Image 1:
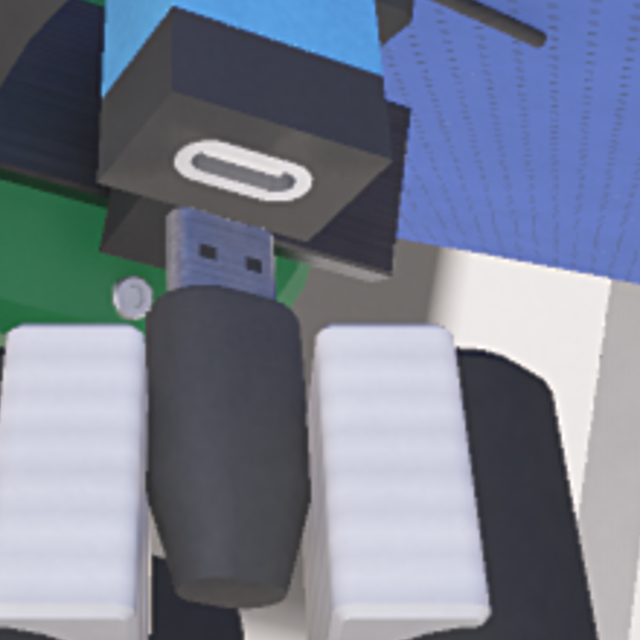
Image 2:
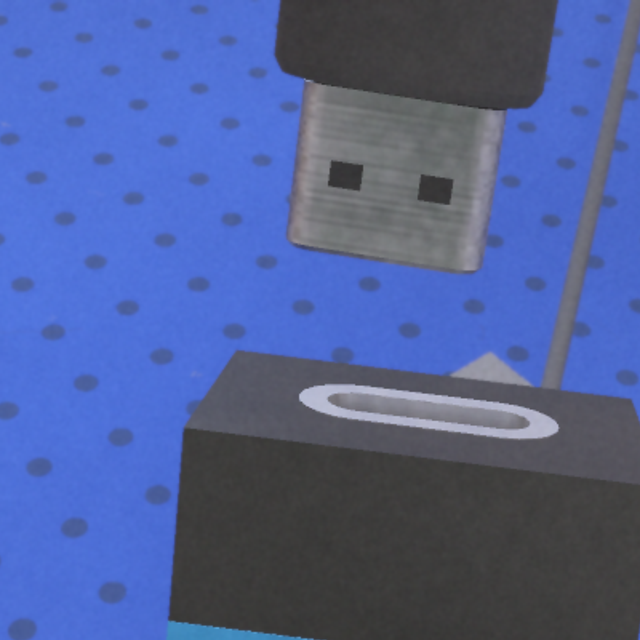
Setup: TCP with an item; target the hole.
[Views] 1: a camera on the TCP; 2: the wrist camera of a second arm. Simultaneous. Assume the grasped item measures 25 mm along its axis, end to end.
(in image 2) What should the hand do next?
Twist the item 2.8° counterclockwise, as seen from its rear end. Move the item 3 mm right and 1 mm toward the camera. Then slide it straight in.

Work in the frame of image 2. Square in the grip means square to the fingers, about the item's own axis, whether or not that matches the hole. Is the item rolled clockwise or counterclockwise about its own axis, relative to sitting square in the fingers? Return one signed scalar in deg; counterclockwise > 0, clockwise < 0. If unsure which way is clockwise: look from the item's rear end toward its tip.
-30.3
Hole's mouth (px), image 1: (244, 171)
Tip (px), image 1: (220, 224)
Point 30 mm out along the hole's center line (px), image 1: (257, 581)
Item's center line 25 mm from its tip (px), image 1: (232, 591)
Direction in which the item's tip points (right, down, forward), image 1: [-0.02, -0.76, 0.65]
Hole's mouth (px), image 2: (428, 411)
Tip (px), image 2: (382, 257)
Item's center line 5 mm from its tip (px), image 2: (399, 137)
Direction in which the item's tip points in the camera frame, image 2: [-0.14, 0.95, 0.29]
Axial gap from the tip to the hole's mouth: 6 mm
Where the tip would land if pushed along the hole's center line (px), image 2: (367, 396)
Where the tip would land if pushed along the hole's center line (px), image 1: (219, 154)

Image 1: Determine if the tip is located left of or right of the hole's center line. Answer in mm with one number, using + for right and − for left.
-2
